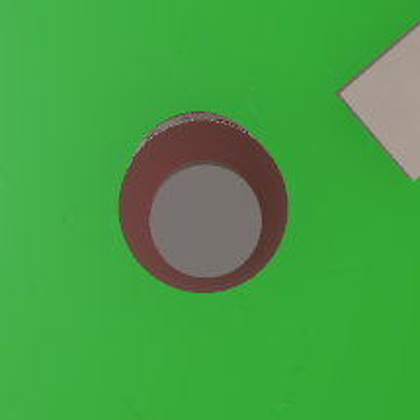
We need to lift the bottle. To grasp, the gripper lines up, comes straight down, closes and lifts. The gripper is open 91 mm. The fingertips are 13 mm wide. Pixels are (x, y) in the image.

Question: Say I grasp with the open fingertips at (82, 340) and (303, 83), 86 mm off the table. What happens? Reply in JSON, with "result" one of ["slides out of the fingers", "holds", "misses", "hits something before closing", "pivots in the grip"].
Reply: {"result": "holds"}
